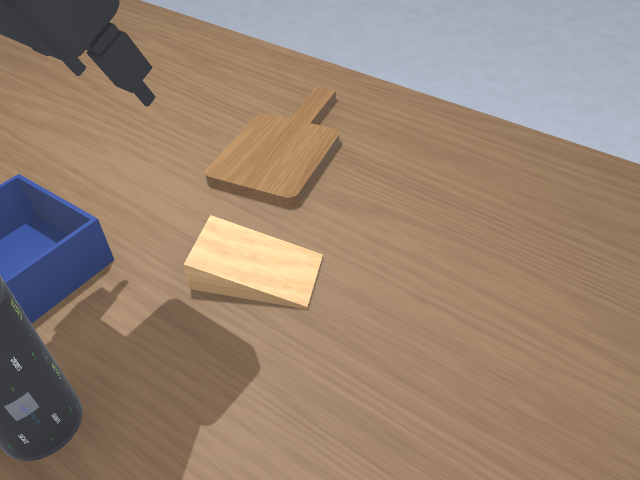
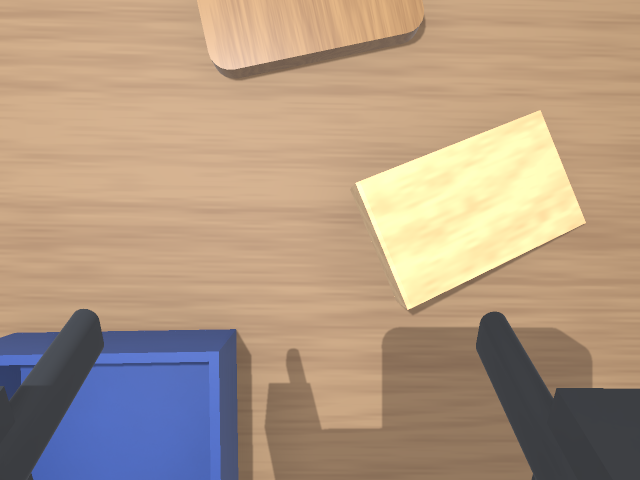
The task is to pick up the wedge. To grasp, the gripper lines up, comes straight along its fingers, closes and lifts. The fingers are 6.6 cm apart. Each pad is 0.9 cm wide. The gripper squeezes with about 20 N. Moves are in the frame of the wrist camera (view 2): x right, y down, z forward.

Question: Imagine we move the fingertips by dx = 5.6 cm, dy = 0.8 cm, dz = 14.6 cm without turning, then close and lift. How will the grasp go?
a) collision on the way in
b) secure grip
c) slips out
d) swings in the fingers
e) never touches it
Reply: c

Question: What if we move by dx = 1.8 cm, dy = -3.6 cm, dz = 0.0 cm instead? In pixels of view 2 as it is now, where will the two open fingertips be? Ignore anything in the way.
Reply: (207, 125) and (578, 130)

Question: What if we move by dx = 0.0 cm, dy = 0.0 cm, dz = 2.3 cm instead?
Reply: (145, 310) and (443, 312)
